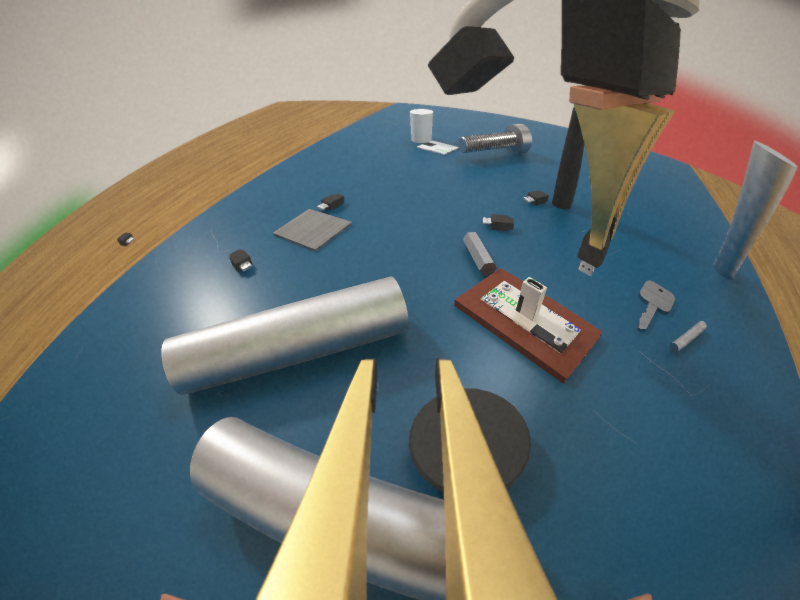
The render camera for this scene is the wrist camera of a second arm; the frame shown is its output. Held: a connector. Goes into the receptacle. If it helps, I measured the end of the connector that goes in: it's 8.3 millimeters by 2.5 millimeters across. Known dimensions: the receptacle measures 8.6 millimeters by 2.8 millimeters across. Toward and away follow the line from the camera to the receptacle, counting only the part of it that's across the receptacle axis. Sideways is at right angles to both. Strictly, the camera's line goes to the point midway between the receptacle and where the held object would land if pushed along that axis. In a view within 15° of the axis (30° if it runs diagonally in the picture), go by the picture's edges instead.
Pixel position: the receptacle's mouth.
(535, 284)
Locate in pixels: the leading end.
(584, 272)
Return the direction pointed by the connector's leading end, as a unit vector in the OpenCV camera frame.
[-0.12, 0.82, 0.56]
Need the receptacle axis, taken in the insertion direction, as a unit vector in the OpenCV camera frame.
[0.02, 0.73, 0.68]
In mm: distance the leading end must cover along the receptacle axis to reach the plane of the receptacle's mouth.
12.6 mm
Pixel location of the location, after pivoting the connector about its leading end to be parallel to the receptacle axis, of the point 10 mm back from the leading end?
(590, 257)
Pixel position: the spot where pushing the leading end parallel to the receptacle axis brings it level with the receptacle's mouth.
(578, 290)
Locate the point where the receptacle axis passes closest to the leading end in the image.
(540, 266)
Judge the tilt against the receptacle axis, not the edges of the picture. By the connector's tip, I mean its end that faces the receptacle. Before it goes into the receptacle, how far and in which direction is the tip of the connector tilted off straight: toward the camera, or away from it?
11.0° toward the camera
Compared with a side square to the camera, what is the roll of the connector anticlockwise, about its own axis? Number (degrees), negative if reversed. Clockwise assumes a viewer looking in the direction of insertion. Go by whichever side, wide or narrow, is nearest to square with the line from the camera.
-13.5
